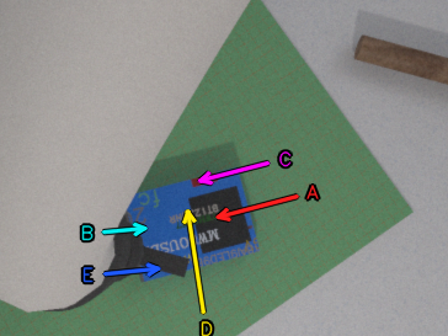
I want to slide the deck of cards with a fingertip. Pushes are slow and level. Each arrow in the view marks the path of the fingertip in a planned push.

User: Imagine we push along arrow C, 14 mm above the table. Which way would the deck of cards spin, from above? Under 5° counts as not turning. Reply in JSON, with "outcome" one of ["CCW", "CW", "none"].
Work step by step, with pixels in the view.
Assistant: The push goes from (267, 163) to (200, 180).
In the view, it goes mostly left.
The center of mass is at (189, 224).
The push's line passes above the center of mass.
Pushing left, above the center of mass, turns it counterclockwise.
Answer: {"outcome": "CCW"}
